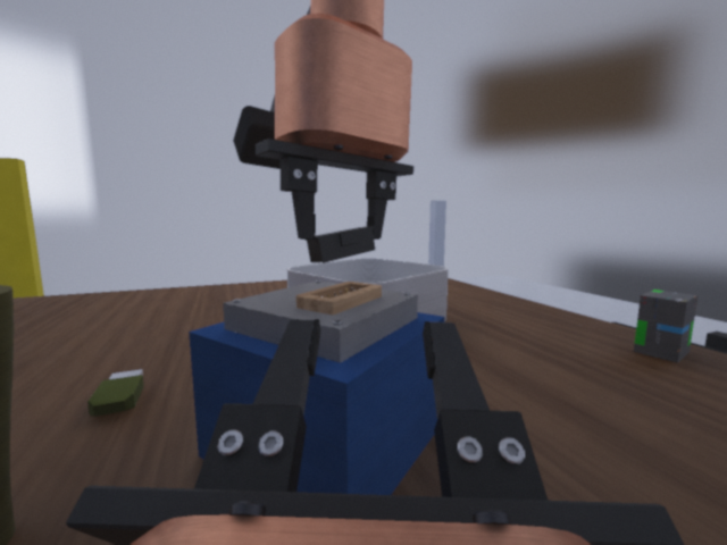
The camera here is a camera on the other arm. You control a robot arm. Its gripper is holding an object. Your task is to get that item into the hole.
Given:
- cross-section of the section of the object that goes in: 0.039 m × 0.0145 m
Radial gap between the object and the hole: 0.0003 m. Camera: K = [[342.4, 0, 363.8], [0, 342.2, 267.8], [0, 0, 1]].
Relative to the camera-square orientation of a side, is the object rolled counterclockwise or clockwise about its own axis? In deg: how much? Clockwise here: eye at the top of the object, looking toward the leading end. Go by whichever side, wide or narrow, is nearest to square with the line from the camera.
Counterclockwise, 34°
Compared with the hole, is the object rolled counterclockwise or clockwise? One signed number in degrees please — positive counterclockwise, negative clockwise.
-18
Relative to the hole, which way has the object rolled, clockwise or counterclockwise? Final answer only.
Clockwise
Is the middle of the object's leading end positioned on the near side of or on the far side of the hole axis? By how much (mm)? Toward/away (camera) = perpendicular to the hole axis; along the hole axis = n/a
Can't tell exactly from this view: somewhere between 4.0 mm to the near side and 9.0 mm to the far side. A closer look or another angle would help.
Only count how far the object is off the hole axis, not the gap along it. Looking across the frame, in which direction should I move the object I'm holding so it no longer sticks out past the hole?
To the left.
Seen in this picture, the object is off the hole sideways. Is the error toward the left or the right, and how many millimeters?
Toward the right, 1.5 mm
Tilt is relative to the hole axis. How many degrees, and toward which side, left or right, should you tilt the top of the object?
9 degrees, right
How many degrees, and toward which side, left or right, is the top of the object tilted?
9 degrees, left
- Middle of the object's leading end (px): x=344, y=256
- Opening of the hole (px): x=341, y=290
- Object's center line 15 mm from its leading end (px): x=340, y=231
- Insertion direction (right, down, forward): [0.00, 0.99, 0.15]
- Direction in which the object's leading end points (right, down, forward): [0.15, 0.98, 0.16]
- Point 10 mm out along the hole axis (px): x=341, y=273
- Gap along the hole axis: 19.4 mm
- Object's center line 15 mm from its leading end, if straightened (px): x=343, y=231
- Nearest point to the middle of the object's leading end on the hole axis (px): x=341, y=257
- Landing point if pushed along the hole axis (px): x=344, y=287
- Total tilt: 9°
